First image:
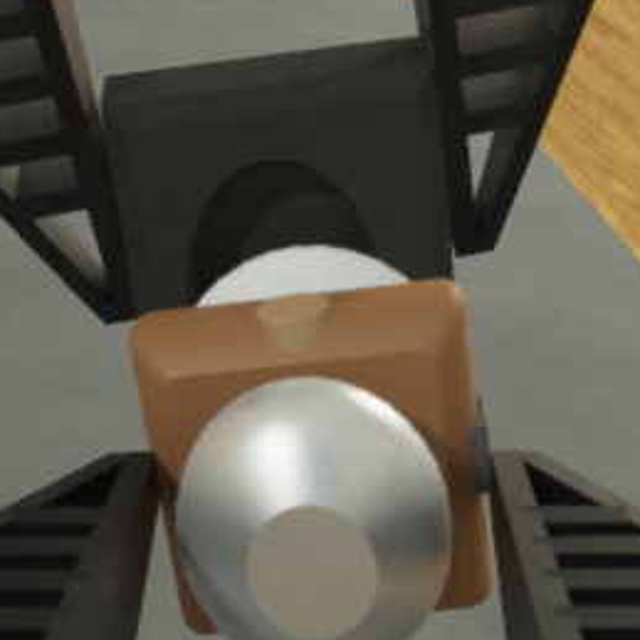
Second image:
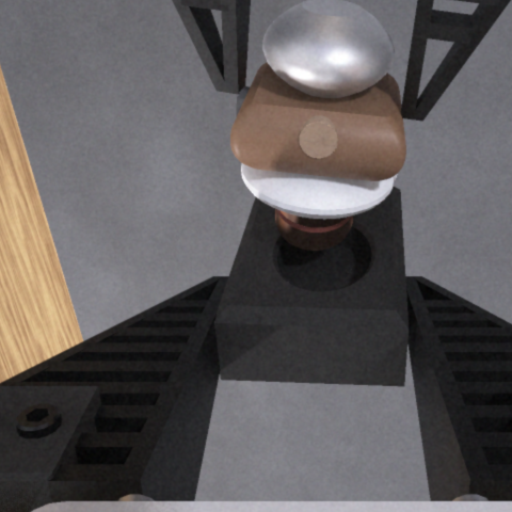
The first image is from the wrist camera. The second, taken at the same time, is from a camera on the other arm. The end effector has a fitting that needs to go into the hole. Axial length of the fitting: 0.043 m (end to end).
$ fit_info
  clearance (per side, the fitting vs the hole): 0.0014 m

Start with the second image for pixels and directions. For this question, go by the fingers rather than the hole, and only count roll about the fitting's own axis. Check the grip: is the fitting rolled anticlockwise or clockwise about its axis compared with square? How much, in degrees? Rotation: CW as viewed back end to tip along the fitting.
7 degrees anticlockwise
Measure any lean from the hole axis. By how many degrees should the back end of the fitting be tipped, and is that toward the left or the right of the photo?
6°, toward the left.
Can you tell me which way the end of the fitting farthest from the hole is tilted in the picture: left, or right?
Right
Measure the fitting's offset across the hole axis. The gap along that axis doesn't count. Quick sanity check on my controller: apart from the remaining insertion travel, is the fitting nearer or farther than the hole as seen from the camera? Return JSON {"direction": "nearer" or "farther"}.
{"direction": "farther"}
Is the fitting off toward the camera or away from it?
away
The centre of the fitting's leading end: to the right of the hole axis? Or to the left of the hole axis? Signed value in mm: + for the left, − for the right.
2.1
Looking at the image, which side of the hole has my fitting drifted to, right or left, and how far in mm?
Left, 2.1 mm
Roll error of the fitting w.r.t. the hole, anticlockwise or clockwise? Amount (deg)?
1 degree anticlockwise
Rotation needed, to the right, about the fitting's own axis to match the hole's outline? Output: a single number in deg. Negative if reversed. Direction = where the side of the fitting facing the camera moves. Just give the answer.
-1
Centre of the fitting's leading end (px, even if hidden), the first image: x=321, y=365
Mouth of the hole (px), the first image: x=285, y=292
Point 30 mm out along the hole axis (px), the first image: x=305, y=408
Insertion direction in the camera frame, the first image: [-0.09, -0.41, 0.91]
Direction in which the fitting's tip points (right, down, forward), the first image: [0.01, -0.42, 0.91]
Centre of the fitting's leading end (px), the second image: x=313, y=220
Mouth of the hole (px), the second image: x=324, y=250
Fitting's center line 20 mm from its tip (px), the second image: x=321, y=131
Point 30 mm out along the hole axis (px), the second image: x=322, y=106
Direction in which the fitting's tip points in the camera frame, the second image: [-0.09, 0.83, 0.55]
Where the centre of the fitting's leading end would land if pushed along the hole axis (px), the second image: x=314, y=229
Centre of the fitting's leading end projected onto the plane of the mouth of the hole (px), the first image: x=320, y=357
